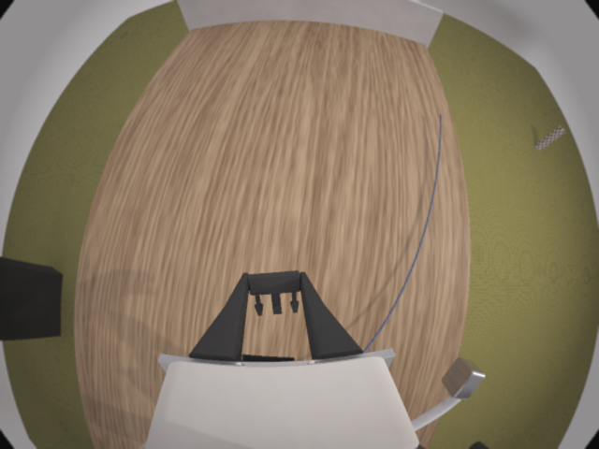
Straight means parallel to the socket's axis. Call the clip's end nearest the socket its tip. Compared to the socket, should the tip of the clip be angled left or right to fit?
Left.
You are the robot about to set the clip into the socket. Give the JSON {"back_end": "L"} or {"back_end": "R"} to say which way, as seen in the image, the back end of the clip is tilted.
{"back_end": "L"}
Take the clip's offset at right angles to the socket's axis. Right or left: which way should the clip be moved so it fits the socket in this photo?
left
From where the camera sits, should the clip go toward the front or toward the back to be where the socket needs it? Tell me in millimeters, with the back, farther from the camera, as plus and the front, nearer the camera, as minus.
-32.6 mm
